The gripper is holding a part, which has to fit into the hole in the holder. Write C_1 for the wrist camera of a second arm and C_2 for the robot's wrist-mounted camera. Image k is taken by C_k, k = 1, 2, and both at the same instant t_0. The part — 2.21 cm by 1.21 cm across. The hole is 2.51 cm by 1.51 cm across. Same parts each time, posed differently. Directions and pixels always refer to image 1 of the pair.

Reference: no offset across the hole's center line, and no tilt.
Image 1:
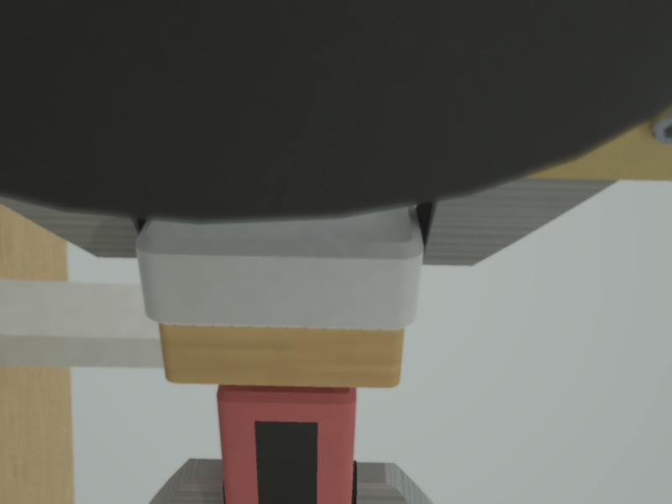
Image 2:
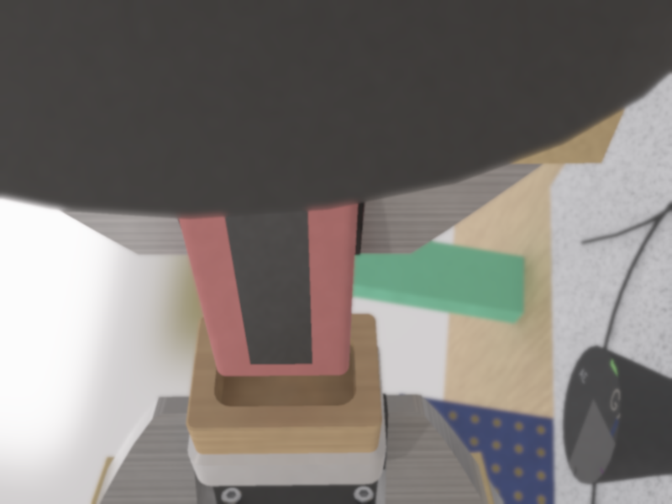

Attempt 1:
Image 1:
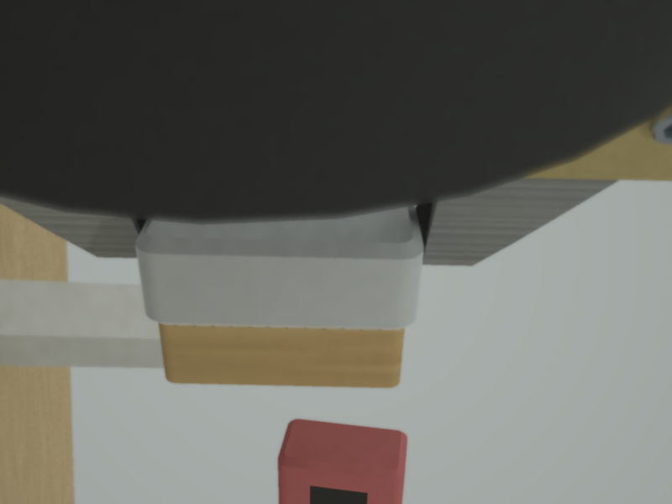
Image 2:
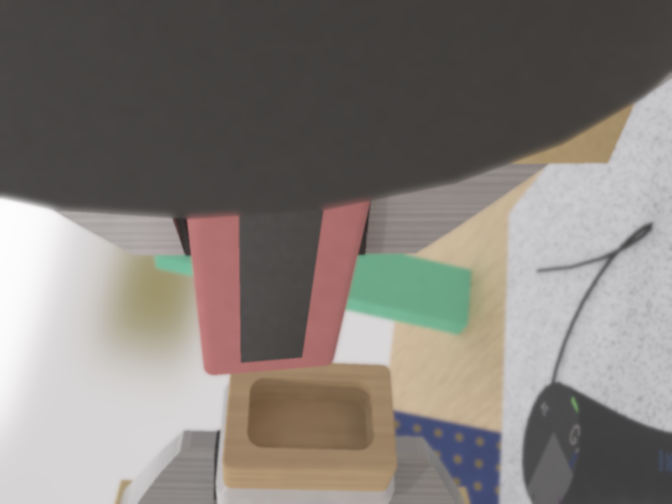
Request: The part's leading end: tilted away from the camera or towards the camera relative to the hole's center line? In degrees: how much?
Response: away, 2.5 degrees

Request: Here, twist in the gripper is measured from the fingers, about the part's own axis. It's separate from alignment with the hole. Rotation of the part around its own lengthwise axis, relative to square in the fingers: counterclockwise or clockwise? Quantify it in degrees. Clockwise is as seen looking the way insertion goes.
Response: counterclockwise, 7.6 degrees
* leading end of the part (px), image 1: (344, 442)
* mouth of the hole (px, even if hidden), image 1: (287, 337)
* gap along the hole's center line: 24 mm

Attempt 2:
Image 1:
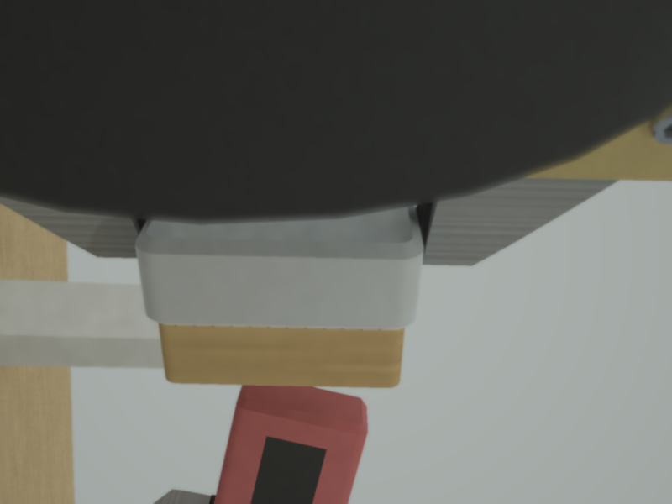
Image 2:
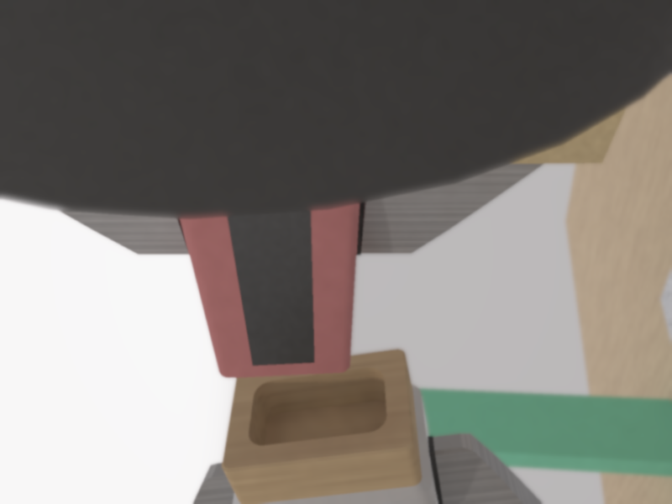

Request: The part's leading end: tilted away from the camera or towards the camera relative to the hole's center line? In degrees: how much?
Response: away, 14.2 degrees

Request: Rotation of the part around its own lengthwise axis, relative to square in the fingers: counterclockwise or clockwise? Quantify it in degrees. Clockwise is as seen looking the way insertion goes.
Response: counterclockwise, 2.6 degrees
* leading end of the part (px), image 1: (305, 398)
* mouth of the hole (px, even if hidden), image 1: (287, 337)
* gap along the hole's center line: 14 mm

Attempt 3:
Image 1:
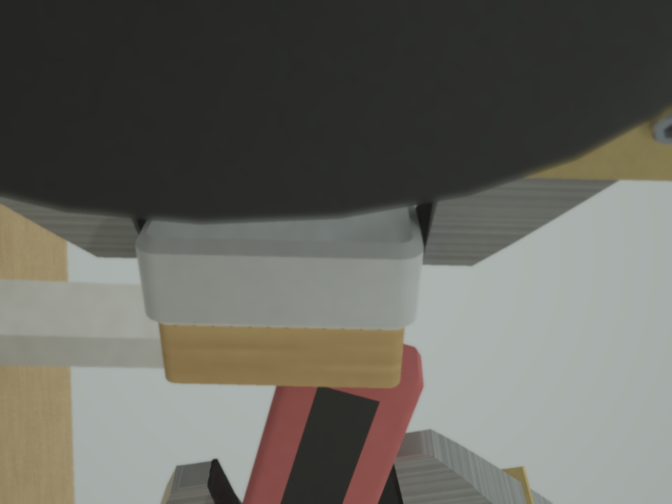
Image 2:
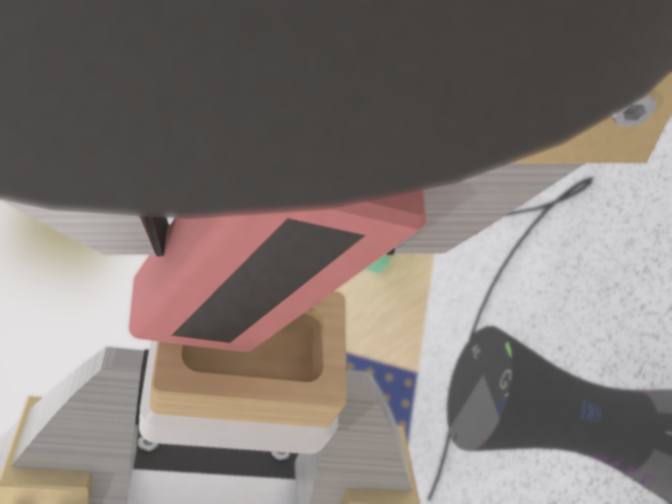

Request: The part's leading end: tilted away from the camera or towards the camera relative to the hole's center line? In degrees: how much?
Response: away, 5.8 degrees

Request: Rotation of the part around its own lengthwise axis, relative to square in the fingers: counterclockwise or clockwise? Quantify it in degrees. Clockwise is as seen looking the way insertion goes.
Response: counterclockwise, 1.1 degrees
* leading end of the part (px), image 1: (359, 346)
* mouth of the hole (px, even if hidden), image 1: (287, 337)
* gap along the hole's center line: 3 mm

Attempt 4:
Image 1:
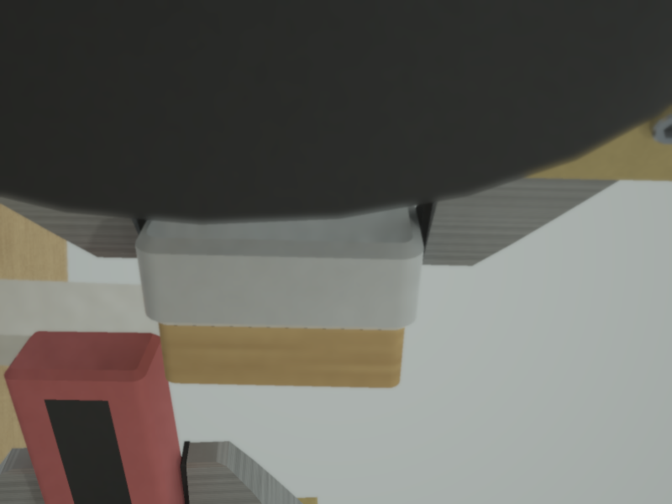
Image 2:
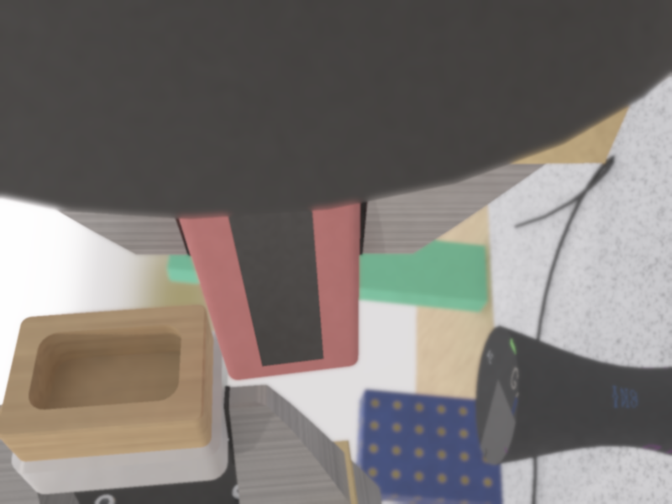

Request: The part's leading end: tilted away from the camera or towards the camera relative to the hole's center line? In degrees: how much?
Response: away, 1.1 degrees

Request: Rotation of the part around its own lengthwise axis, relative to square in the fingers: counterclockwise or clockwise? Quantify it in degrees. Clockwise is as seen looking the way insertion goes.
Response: counterclockwise, 6.3 degrees
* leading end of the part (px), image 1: (83, 349)
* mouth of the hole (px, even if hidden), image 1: (287, 337)
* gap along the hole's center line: 3 mm
